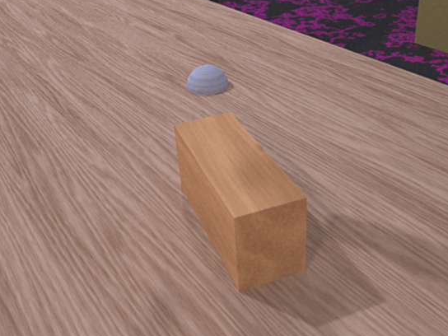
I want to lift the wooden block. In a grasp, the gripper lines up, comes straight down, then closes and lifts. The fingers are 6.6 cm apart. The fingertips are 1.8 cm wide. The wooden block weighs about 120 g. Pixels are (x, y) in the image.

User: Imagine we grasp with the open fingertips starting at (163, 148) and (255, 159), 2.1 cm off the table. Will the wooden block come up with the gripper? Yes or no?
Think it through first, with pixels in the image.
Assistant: Way in: clear.
The fingers overlap it by 2.7 cm from their tips.
They meet a corner or a slope.
That's too steep for friction to hold.
Answer: No
